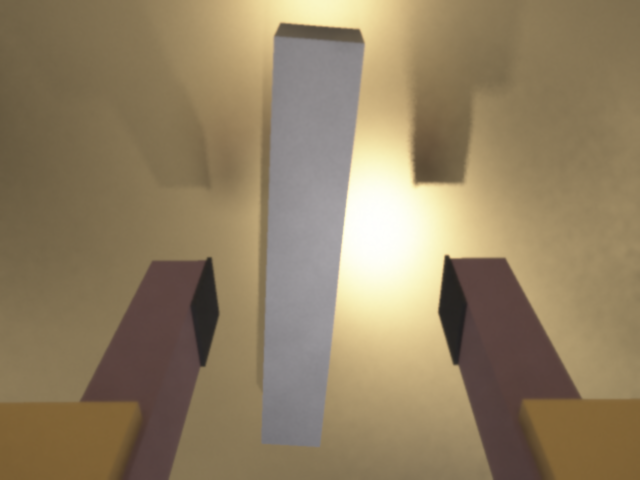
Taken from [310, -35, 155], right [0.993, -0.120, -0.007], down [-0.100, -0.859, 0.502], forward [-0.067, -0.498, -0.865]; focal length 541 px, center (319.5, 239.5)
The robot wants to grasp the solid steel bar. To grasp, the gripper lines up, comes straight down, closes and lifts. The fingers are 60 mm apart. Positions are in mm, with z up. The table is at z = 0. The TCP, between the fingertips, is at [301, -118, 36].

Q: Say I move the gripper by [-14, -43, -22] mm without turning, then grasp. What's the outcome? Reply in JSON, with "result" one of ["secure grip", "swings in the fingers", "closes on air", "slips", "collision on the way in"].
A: {"result": "secure grip"}

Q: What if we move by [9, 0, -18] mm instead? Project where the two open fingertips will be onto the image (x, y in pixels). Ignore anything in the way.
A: [257, 247] and [461, 245]

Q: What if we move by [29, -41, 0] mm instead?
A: [340, 388] and [539, 386]
